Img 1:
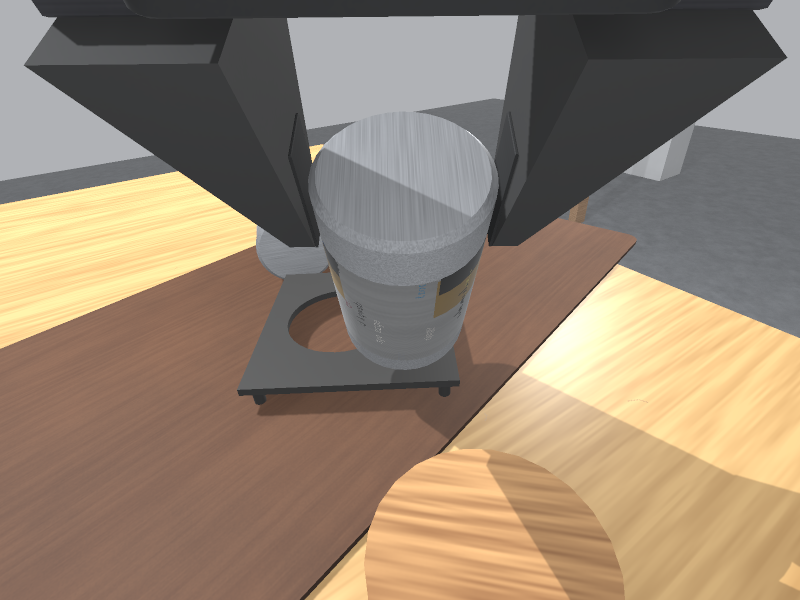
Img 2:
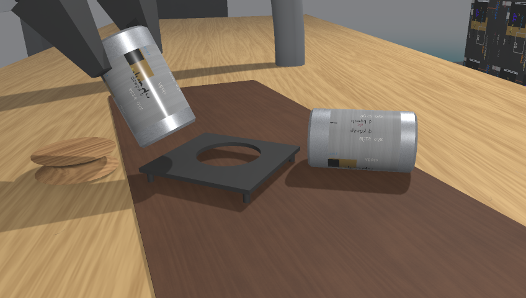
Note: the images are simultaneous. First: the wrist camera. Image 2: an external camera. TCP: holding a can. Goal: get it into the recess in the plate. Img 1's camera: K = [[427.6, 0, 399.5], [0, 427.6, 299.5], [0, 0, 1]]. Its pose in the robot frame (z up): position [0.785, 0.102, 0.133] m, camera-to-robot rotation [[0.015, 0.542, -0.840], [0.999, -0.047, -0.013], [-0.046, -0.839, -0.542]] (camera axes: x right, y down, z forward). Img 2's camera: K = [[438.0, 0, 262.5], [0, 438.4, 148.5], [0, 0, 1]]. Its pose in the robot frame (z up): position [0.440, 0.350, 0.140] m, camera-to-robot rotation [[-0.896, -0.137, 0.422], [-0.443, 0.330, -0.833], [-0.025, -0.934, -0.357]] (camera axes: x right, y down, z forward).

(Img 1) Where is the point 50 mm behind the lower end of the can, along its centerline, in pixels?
(403, 241)

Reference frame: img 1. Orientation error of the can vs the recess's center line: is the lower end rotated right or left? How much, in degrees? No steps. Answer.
right, 1 degree

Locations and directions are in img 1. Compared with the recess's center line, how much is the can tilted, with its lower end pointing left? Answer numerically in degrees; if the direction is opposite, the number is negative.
-1

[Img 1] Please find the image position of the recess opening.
(341, 318)

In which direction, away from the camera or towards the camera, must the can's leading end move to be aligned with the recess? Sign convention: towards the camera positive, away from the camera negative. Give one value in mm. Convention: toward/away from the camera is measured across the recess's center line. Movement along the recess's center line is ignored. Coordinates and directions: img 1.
-35.1

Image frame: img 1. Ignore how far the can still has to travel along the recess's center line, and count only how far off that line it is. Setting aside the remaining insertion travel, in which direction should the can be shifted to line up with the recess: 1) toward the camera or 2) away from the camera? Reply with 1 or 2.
2

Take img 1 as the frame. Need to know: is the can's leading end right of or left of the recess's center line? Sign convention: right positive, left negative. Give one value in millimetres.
27.5

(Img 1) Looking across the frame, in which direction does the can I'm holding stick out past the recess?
To the right.

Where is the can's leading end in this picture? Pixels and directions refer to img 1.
(403, 316)

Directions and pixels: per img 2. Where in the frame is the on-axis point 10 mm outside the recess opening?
(227, 141)

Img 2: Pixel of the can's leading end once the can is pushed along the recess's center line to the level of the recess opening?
(172, 161)

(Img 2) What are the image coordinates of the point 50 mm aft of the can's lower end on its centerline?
(136, 74)

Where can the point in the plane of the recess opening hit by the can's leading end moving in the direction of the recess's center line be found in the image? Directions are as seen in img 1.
(405, 357)

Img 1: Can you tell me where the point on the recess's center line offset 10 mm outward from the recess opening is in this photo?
(338, 301)

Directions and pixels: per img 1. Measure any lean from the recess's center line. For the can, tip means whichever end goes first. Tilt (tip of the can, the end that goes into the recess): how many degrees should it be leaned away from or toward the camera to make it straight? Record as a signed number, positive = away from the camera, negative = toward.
-28°

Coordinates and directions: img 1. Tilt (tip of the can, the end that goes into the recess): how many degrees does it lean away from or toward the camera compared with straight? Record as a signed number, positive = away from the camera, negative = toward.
28°

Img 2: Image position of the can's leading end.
(169, 134)

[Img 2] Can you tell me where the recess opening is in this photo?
(228, 153)

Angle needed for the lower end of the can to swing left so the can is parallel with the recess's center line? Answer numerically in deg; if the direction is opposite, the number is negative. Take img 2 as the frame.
23

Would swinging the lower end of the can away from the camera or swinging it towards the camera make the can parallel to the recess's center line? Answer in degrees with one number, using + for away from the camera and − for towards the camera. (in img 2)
16

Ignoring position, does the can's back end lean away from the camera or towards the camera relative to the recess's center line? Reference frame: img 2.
away
